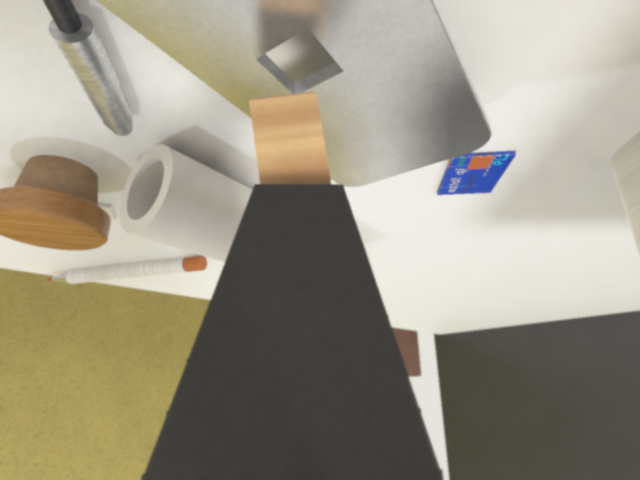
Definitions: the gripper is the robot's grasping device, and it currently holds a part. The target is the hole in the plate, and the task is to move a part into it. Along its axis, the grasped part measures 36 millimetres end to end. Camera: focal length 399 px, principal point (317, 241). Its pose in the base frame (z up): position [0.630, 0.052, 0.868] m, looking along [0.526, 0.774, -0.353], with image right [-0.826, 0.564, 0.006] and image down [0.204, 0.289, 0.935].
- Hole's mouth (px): (300, 65)
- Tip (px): (283, 110)
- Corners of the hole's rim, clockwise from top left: (255, 59), (308, 28), (344, 71), (294, 95)
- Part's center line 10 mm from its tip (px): (289, 151)
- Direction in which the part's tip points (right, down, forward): [-0.15, -0.97, 0.17]
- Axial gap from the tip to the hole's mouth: 10 mm
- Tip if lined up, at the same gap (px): (300, 102)
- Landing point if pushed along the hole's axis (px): (284, 73)
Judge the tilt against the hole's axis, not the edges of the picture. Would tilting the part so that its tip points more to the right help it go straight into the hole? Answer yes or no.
yes
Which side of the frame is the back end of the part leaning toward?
Right
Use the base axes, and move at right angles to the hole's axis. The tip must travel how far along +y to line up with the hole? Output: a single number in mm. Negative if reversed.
0
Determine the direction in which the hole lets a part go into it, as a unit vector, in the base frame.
[0.00, 0.00, -1.00]
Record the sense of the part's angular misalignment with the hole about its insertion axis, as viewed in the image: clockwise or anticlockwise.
clockwise
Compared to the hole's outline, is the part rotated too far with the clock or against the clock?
with
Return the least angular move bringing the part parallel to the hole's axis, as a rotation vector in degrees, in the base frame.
[13, 1, 0]
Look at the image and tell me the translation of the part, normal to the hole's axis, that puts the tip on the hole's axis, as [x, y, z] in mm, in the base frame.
[-4.6, 0.1, 0.0]
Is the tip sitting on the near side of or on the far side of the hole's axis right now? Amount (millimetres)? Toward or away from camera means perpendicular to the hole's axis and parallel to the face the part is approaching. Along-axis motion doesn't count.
3 mm to the far side
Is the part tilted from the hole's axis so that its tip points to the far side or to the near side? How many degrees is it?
9.9 degrees to the near side
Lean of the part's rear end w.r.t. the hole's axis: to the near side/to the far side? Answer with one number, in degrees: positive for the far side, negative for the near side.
9.9
